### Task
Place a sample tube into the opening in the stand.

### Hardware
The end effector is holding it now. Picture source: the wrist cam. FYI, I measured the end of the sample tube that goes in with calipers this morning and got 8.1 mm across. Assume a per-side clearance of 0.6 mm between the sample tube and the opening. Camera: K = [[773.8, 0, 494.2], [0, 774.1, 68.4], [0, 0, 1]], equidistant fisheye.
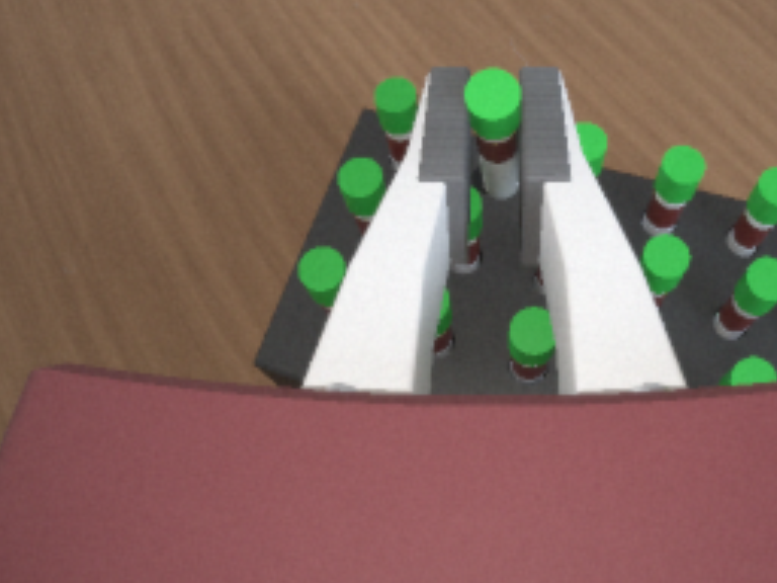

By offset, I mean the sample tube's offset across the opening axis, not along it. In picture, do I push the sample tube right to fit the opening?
No

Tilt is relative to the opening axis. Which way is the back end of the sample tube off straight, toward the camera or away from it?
Toward the camera, by 10°.

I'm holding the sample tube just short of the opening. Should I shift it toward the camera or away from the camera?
I should shift it away from the camera.

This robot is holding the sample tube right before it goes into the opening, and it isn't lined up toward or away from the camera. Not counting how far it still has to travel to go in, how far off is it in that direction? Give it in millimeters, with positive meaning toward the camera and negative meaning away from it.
+8 mm

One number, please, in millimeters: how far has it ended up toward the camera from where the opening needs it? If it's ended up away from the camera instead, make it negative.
+8 mm

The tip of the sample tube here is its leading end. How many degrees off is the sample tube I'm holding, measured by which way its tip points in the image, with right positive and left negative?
2°

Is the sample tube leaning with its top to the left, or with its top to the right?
Top to the left
